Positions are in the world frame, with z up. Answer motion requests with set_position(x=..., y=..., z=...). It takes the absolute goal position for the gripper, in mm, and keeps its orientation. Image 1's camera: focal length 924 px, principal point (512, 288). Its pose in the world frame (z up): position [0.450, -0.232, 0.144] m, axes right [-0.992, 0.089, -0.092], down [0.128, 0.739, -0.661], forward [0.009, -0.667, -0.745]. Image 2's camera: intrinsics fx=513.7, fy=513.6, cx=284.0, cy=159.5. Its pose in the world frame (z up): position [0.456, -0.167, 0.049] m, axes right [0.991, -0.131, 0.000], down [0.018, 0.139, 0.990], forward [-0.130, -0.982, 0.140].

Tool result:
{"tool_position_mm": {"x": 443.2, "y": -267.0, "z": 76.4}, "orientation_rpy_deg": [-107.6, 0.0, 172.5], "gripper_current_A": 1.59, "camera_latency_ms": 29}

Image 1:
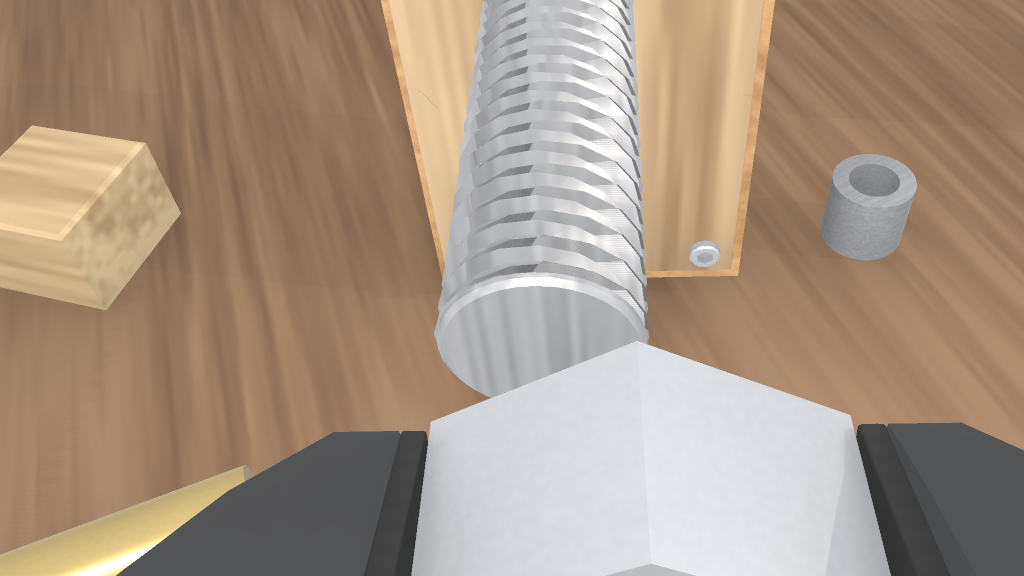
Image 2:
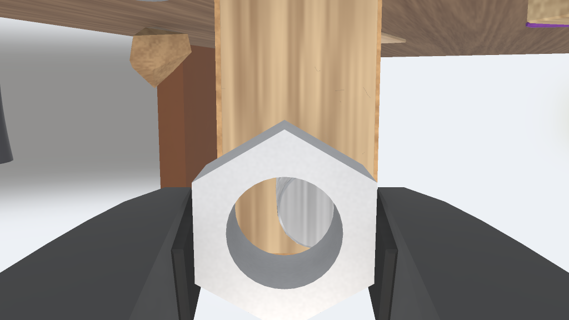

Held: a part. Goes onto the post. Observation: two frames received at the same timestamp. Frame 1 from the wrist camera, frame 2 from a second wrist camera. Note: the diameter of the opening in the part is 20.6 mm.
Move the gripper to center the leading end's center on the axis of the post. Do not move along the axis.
set_position(x=451.3, y=-268.2, z=79.4)
